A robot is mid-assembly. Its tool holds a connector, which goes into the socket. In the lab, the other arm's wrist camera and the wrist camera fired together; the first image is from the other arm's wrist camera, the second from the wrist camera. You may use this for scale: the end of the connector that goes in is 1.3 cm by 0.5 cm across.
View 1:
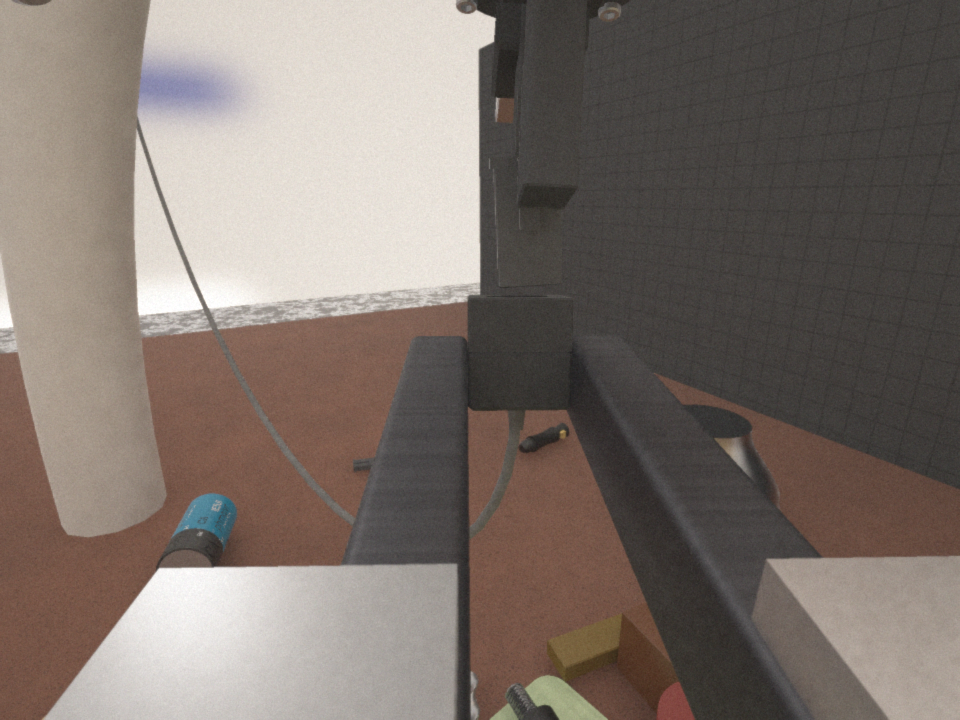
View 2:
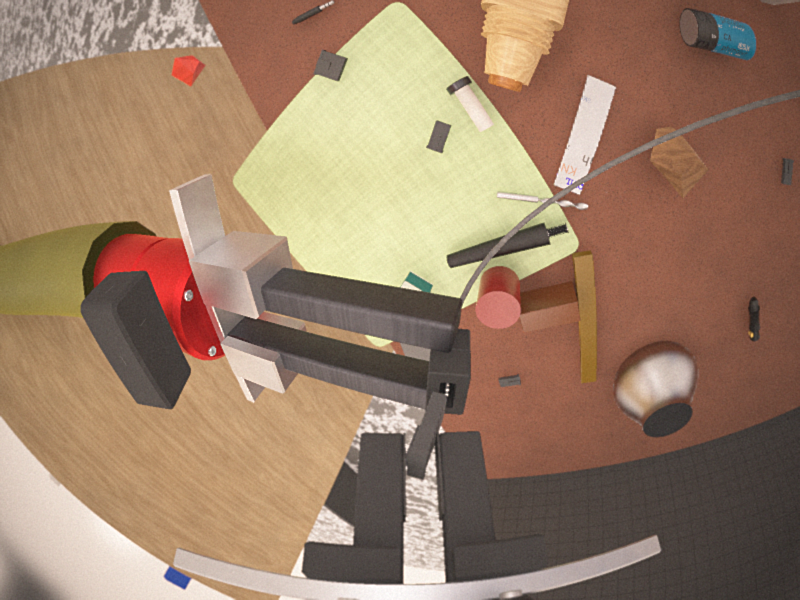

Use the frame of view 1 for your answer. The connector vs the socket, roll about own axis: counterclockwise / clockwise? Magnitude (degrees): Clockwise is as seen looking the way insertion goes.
0.8 degrees clockwise
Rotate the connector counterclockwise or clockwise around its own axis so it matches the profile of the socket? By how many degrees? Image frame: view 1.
0.8 degrees counterclockwise
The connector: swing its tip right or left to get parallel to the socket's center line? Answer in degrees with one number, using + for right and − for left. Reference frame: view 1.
-2.4
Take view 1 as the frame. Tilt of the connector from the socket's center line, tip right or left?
right
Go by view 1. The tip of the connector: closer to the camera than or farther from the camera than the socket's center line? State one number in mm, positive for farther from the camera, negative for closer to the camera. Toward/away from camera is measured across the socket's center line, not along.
-2.3
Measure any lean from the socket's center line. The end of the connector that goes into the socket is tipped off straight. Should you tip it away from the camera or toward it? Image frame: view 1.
toward
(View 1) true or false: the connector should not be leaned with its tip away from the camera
true
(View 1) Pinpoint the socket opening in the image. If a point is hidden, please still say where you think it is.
(517, 296)
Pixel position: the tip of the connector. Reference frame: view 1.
(529, 284)
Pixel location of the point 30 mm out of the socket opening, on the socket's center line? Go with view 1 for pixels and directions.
(519, 150)
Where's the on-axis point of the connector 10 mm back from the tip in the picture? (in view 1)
(528, 236)
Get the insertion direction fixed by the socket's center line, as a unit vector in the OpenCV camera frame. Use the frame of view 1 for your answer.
[0.00, 0.98, 0.17]
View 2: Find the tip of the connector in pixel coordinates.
(438, 405)
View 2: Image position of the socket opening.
(446, 395)
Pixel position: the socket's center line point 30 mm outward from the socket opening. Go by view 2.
(440, 475)
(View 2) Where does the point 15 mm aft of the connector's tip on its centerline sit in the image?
(426, 439)
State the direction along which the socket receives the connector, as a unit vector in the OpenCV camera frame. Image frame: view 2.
[0.14, -0.57, 0.81]
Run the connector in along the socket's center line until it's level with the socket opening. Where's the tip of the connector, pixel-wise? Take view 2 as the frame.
(438, 399)
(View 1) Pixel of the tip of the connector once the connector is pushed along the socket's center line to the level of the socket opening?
(529, 296)
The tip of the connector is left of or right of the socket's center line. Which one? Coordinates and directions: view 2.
left
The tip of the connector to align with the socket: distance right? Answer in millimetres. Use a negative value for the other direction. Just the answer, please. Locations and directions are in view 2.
2.6
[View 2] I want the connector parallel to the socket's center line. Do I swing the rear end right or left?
right
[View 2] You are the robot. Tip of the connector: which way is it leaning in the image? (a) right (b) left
a
